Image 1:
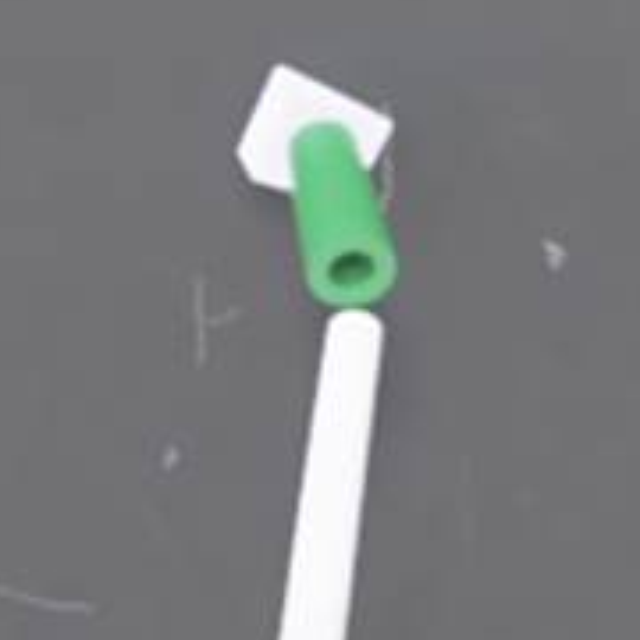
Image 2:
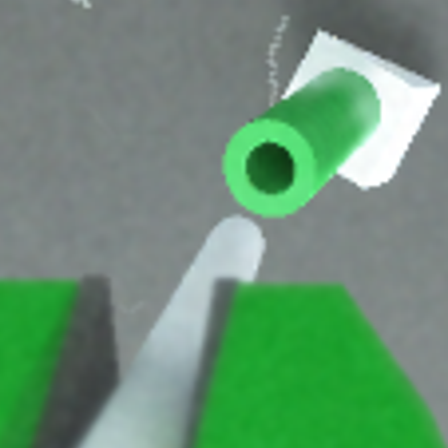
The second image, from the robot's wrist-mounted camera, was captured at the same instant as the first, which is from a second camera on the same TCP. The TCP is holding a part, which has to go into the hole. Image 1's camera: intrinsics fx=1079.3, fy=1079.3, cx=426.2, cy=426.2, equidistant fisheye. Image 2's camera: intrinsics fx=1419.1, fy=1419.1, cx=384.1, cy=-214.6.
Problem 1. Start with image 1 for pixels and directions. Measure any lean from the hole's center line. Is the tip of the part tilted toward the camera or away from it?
toward
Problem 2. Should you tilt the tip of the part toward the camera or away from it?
away
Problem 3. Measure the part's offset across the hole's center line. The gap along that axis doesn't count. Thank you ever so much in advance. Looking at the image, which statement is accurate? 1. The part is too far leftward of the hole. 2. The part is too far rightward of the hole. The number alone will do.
1
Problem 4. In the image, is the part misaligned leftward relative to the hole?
Yes
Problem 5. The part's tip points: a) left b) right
b
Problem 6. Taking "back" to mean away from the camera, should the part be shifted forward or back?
back
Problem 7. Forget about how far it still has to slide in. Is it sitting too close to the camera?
Yes
